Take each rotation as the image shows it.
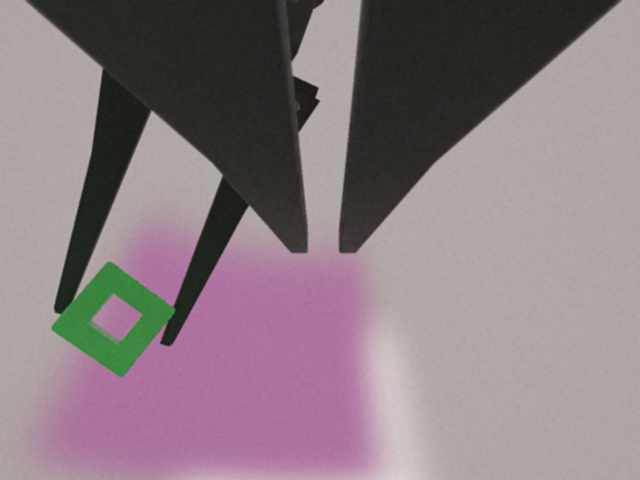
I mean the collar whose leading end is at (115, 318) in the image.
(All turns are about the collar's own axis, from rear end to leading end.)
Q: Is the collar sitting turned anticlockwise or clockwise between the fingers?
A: clockwise
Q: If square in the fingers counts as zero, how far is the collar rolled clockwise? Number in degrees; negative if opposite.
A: +18
